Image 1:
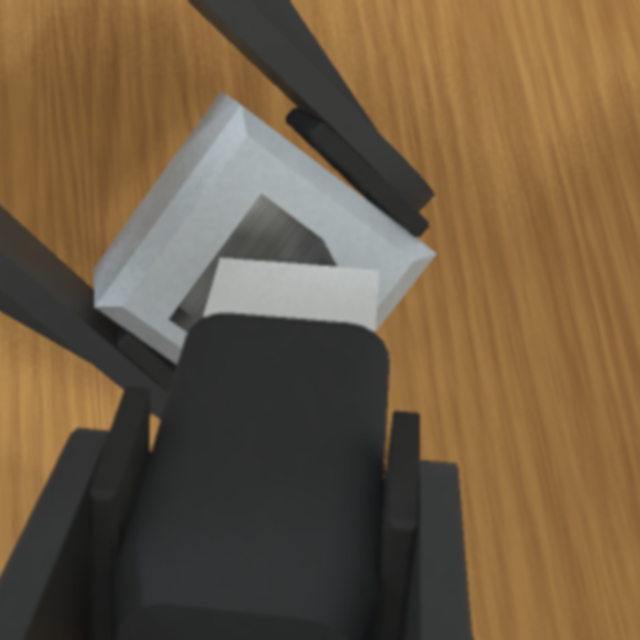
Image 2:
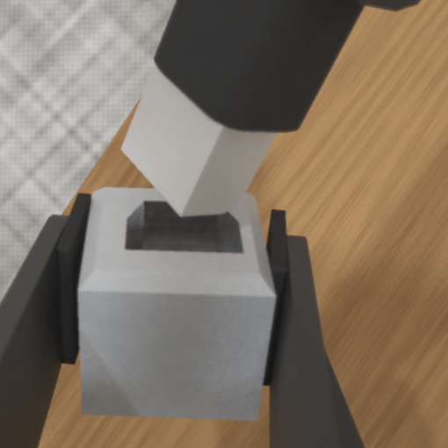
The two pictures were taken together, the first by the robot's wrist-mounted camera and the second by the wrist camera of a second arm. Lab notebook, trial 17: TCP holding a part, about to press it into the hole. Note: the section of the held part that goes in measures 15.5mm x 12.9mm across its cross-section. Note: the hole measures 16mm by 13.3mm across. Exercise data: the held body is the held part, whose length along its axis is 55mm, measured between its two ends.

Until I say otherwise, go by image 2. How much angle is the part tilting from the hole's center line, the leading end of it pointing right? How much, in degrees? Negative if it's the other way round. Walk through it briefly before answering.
Leading end at (184, 181)
20 mm back along its center line: (244, 51)
If it were straight, that would be at (193, 41)
The difference has a component of 52.1 px right
At about 8.0 px/mm, that's 52.1 / 8.0 = 6.5 mm
Its tail end leans asin(6.5 / 20) = 19° that way, so its leading end points left
So: -19
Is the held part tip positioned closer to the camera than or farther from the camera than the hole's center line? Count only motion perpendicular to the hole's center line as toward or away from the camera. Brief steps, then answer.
Image 2: leading end at (184, 181), hole at (182, 225)
Image 1: leading end at (295, 321), hole at (265, 294)
Let g be the gap along the axis, d the offset away from image 2's camera, and s the offset to the right in image 2
s ≈ -0.2 mm
In image 2 it looks 6.1 mm out along the axis: 0.85 g + 0.53 d = 6.1
In image 1 it looks 3.9 mm out along the axis: 0.23 g + 0.92 d + 0.31 s = 3.9
Solving: g = 5.3 mm, d = 3.0 mm
So: Farther
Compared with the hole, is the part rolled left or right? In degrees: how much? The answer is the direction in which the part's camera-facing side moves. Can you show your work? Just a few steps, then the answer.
Across its leading end, its midline runs from (155, 150) to (216, 215)
Matched to the hole, that would run from (132, 164) to (235, 198)
So it's rolled about 55° left
So: Left, 55°
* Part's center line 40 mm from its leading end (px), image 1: (255, 555)
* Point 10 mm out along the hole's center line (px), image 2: (186, 161)
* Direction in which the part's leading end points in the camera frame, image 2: [-0.34, 0.77, 0.54]
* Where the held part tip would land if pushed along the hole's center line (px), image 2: (182, 214)
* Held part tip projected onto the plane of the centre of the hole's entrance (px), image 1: (287, 310)
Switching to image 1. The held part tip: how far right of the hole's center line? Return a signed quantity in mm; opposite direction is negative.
2.4
